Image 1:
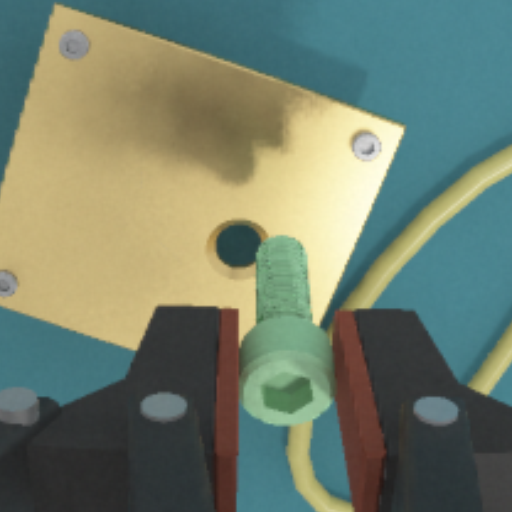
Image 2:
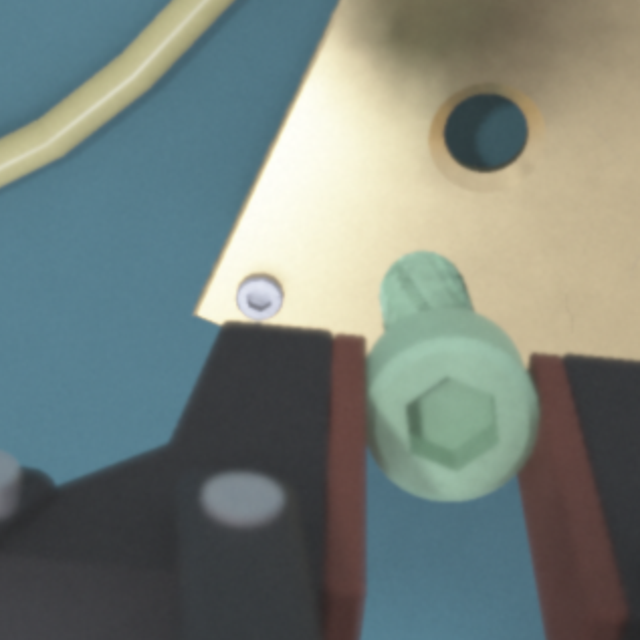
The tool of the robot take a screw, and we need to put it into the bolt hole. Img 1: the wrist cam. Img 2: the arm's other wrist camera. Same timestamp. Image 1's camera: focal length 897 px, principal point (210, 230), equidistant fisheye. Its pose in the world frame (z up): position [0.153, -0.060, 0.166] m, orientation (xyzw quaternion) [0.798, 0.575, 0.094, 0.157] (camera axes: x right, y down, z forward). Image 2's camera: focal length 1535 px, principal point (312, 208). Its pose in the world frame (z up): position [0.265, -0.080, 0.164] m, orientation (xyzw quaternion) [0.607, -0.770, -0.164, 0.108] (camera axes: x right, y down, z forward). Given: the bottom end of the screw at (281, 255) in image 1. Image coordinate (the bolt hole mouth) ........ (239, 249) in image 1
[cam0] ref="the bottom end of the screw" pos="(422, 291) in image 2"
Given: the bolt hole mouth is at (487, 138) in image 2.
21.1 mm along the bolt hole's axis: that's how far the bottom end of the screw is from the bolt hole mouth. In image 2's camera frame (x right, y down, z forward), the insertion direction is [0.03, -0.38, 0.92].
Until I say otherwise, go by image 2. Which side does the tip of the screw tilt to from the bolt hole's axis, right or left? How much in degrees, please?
3 degrees left

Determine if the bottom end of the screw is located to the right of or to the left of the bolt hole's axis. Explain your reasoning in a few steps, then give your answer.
Tip at (422, 291), bolt hole at (487, 138)
Gap along the axis ≈ 21.1 mm
Pushed straight in, it lands at (415, 203)
Its miss has a component of 80.1 px left
Scale that way ≈ 9.82 px/mm
Offset = 80.1 / 9.82 = 8.2 mm
=> left

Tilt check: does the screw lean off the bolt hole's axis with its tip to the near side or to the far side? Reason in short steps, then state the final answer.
Tip at (422, 291)
30 mm back along its center line: (449, 411)
If it were straight, that would be at (436, 470)
The difference has a component of 53.8 px to the near side
At about 12.0 px/mm, that's 53.8 / 12.0 = 4.5 mm
Its tail end leans asin(4.5 / 30) = 9° that way, so its tip points to the far side
=> far side

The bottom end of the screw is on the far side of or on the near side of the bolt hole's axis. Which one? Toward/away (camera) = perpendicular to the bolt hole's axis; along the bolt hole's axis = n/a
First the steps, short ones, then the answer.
Image 2: tip at (422, 291), bolt hole at (487, 138)
Image 1: tip at (281, 255), bolt hole at (239, 249)
Let g be the gap along the axis, d the offset away from image 2's camera, and s the offset to the right in image 2
s ≈ -8.2 mm
In image 2 it looks 12.3 mm out along the axis: 0.35 g + 0.93 d + 0.07 s = 12.3
In image 1 it looks 0.9 mm out along the axis: 0.38 g - 0.9 d + 0.22 s = 0.9
Solving: g = 21.1 mm, d = 5.9 mm
=> far side
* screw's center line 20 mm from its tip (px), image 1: (284, 333)
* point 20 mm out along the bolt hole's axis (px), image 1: (238, 297)
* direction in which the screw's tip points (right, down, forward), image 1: [0.04, -0.50, 0.86]
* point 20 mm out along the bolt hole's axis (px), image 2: (503, 215)
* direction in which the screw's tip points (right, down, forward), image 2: [0.01, -0.23, 0.97]
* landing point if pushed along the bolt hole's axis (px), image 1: (276, 209)

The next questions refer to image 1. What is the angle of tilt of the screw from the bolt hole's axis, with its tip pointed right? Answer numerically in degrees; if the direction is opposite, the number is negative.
+1
